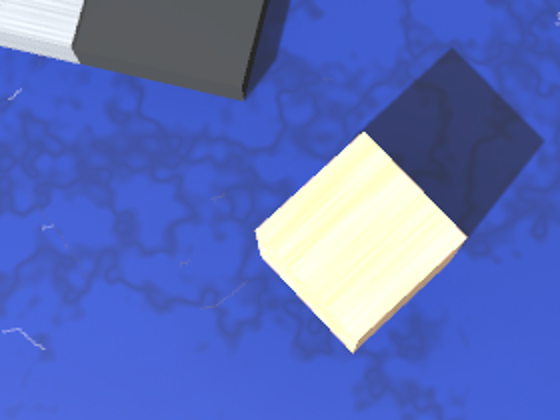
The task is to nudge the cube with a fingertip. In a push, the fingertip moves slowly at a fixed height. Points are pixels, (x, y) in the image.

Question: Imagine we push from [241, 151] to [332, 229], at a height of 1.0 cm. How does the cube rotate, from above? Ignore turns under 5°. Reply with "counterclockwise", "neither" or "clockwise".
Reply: neither
